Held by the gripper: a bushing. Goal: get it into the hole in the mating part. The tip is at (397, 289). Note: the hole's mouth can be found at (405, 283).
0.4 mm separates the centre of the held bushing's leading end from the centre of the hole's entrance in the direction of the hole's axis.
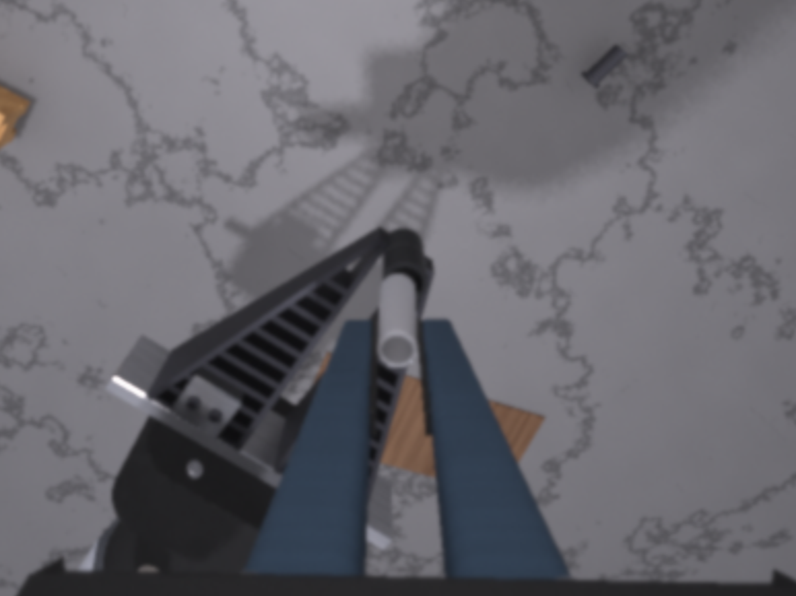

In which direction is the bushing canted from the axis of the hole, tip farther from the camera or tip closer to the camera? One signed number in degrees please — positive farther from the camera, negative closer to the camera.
2
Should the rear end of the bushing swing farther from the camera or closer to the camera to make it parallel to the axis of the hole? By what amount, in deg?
2 degrees farther
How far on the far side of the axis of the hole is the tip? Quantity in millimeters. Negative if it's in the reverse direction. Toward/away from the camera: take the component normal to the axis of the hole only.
1.7
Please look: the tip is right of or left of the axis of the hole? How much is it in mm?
2.1 mm left
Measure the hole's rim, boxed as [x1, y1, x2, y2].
[387, 267, 422, 299]
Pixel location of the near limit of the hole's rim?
(404, 267)
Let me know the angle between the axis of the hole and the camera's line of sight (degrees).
30
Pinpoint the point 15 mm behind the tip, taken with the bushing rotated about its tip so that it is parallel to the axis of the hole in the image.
(399, 320)
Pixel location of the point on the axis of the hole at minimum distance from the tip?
(405, 284)
